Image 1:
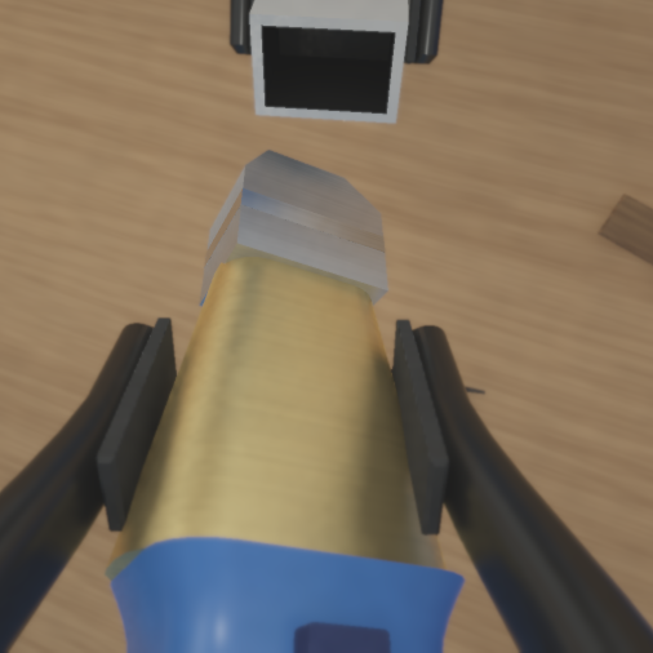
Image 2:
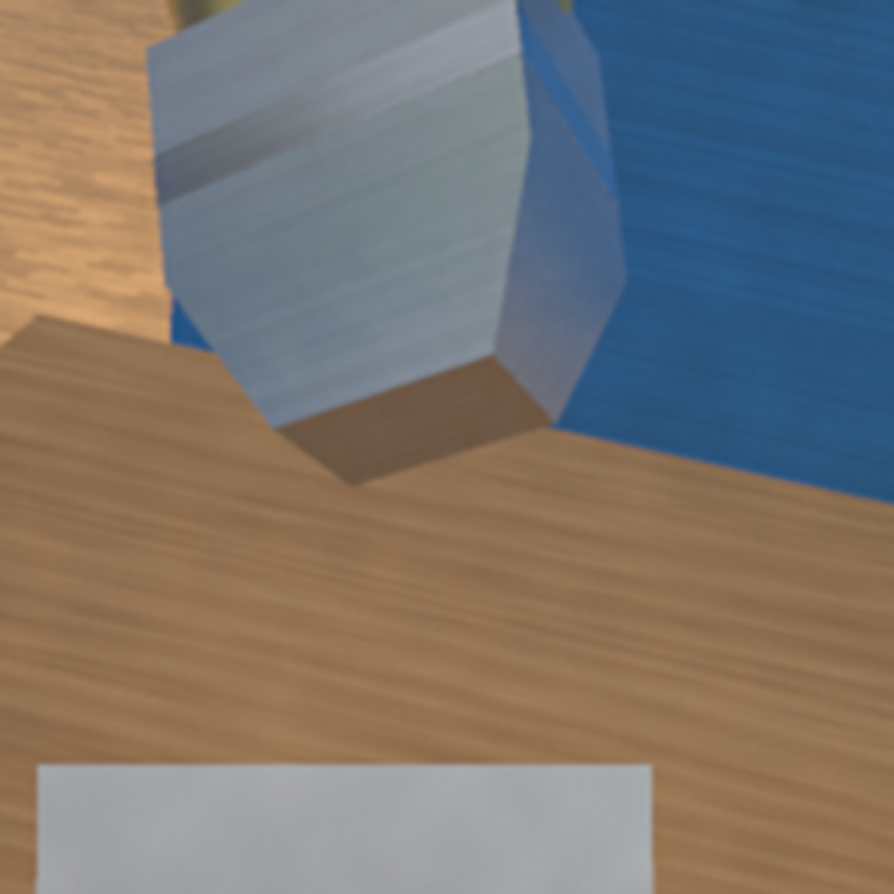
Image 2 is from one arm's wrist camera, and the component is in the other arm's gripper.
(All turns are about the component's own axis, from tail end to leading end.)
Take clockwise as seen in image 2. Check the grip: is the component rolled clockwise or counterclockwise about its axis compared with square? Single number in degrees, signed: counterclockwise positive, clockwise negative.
26
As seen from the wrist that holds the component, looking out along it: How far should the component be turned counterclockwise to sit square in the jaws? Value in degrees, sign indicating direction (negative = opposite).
26
